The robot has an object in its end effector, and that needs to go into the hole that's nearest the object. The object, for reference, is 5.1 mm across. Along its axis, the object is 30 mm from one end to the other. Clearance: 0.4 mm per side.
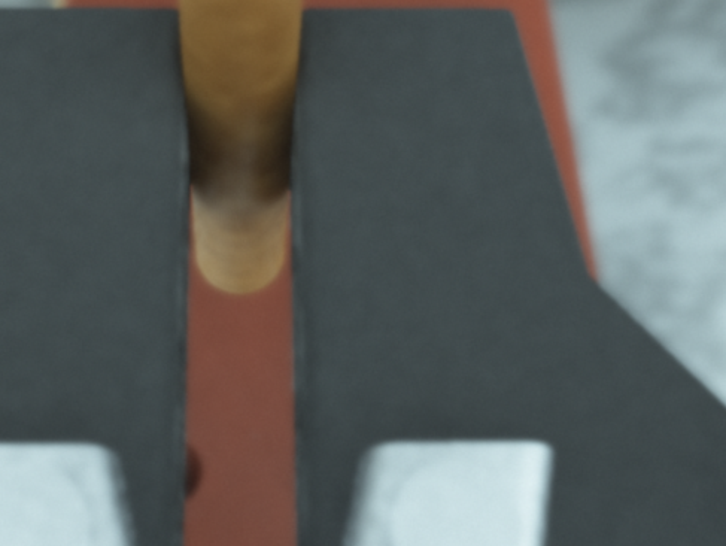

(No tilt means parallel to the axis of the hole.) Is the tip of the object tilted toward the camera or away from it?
away
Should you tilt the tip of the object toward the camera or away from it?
toward
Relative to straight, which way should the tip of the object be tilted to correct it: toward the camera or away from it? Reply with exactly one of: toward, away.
toward
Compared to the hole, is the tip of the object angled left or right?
Right.
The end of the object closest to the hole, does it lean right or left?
It leans right.
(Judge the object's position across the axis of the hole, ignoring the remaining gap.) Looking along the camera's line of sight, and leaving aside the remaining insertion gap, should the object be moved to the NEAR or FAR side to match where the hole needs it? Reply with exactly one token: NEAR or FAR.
FAR
